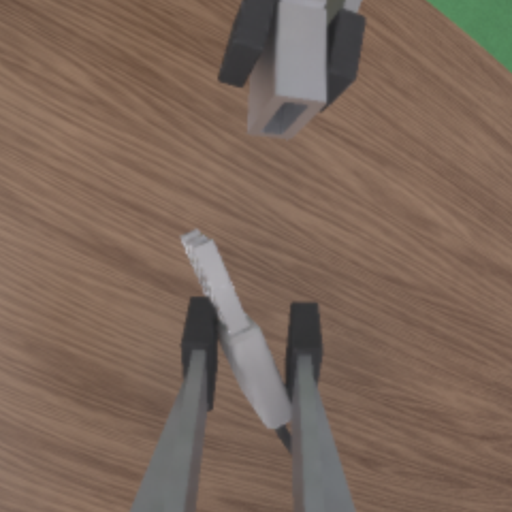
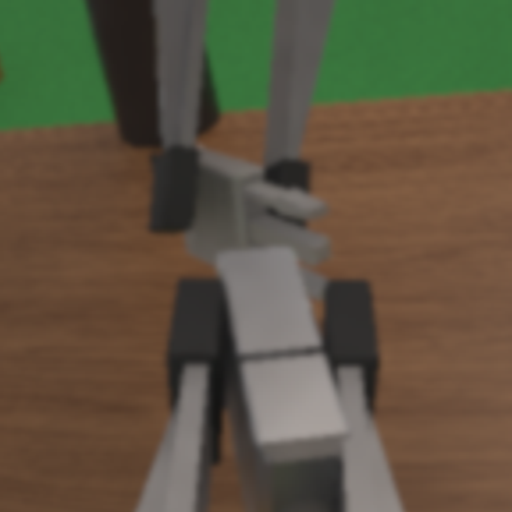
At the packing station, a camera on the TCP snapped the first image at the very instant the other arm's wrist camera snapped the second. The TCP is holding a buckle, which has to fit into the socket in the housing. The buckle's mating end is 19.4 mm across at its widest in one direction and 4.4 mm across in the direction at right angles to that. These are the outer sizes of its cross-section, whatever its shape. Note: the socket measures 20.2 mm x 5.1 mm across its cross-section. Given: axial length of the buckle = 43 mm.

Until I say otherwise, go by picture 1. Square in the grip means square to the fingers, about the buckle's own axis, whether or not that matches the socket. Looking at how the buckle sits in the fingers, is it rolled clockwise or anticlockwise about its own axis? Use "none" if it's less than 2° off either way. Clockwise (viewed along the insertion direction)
clockwise
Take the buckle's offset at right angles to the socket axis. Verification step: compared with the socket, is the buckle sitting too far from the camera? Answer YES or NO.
YES
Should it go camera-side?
Yes.
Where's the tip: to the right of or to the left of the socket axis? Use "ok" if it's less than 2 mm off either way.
left
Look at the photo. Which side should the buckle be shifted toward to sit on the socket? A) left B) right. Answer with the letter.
B
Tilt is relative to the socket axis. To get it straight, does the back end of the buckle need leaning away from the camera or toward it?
Toward the camera
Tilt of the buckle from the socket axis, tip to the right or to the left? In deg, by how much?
25° left
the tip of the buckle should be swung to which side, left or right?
right
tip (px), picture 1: (195, 238)
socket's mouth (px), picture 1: (283, 119)
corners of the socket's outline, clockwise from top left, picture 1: (284, 101), (309, 105), (282, 134), (260, 132)
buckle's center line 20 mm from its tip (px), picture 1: (231, 320)
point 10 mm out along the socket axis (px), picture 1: (281, 165)
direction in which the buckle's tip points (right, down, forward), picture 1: [-0.36, -0.92, -0.18]
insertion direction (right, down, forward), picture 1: [0.04, -0.98, 0.19]
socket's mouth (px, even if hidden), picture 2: (255, 319)
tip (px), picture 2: (323, 253)
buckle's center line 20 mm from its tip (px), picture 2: (255, 226)
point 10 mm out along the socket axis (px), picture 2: (245, 277)
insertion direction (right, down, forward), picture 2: [0.17, 0.49, -0.86]
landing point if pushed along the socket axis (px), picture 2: (357, 348)
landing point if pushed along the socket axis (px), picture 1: (203, 123)
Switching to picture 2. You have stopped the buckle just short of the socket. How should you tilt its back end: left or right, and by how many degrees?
Right, 31°
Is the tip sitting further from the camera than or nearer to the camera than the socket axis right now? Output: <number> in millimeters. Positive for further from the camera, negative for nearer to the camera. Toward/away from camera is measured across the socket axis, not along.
11.8
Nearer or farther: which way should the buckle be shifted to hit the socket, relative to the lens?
Nearer
